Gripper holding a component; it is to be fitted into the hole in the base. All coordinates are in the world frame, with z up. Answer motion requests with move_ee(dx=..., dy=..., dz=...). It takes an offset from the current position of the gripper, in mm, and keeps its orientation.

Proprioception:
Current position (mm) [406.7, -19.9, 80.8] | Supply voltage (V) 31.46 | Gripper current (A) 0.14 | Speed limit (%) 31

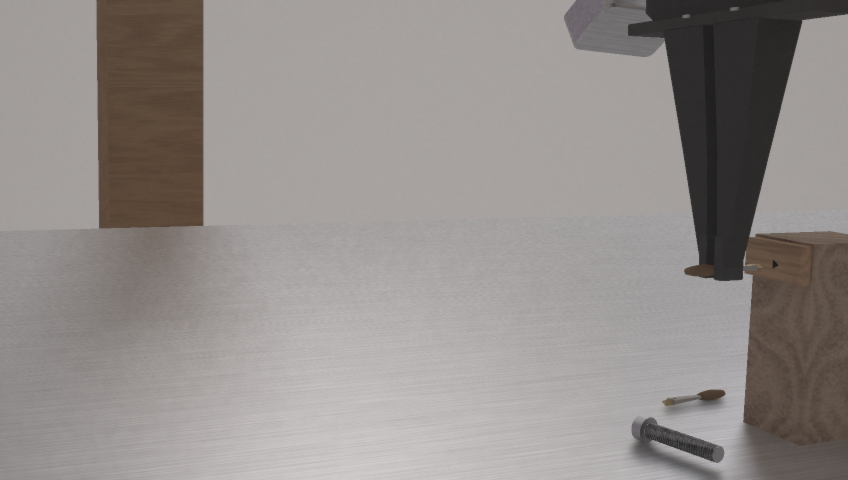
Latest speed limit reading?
31%
